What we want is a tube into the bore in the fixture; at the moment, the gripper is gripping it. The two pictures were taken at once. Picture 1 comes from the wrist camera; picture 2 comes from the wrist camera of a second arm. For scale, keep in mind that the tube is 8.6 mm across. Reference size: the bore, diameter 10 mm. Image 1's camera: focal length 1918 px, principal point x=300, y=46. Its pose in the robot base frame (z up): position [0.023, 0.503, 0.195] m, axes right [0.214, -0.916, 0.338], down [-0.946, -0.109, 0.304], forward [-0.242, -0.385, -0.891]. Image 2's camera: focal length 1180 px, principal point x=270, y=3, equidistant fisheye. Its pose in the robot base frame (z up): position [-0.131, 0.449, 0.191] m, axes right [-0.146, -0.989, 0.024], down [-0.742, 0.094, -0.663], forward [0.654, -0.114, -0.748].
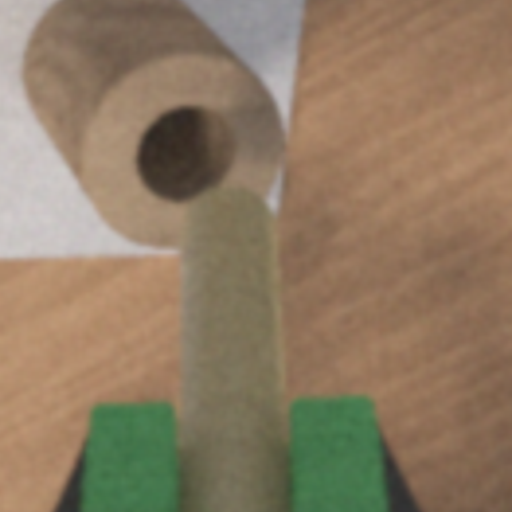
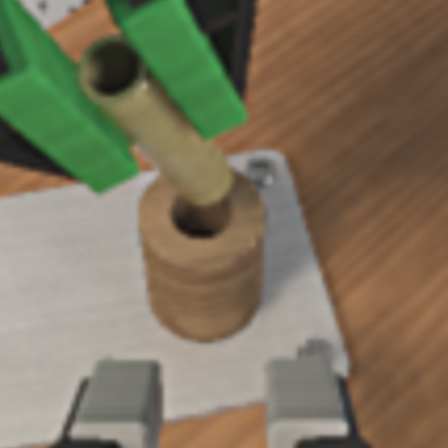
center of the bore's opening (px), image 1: x=186, y=154
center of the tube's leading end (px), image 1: x=228, y=225
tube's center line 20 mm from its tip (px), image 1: x=231, y=374
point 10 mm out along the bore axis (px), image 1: x=217, y=192
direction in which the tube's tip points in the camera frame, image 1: [-0.05, -0.53, 0.85]
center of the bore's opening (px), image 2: x=201, y=212
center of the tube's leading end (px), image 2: x=204, y=177
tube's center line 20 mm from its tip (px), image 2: x=172, y=139
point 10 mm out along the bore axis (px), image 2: x=199, y=178
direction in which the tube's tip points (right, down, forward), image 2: [0.16, 0.38, 0.91]
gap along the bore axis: 13.0 mm
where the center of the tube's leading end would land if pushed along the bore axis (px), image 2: x=205, y=222
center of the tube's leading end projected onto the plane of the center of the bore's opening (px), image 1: x=187, y=172
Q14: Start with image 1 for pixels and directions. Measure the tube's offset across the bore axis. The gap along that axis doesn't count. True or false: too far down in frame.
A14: True
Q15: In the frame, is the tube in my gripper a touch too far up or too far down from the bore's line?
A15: down
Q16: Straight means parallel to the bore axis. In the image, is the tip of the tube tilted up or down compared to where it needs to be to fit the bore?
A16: up
